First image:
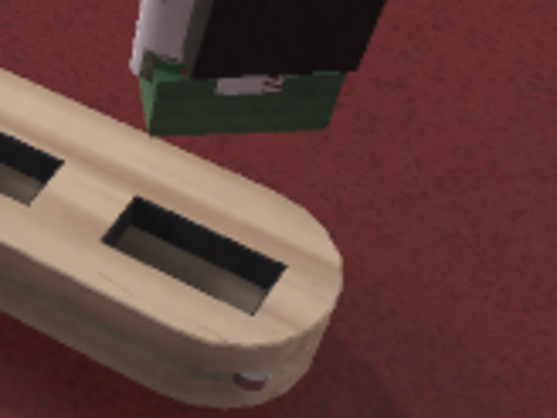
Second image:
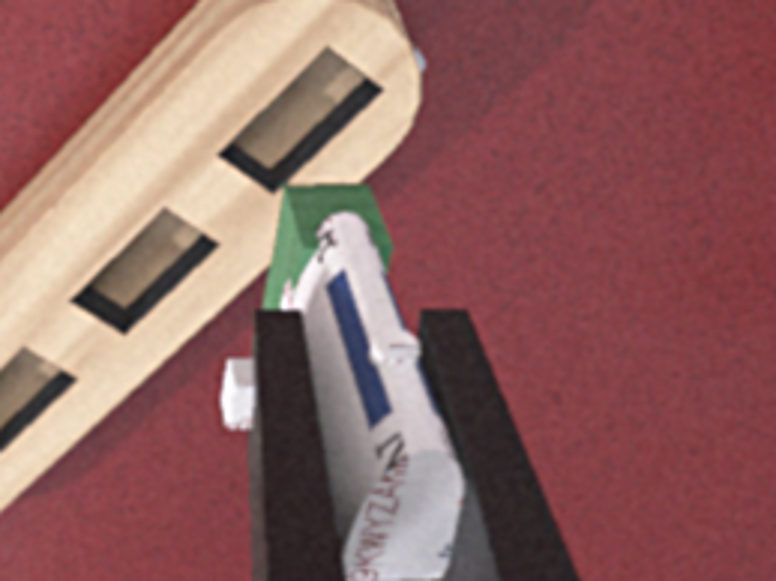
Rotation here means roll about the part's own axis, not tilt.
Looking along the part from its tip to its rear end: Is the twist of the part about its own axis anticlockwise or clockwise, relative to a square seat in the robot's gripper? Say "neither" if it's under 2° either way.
anticlockwise
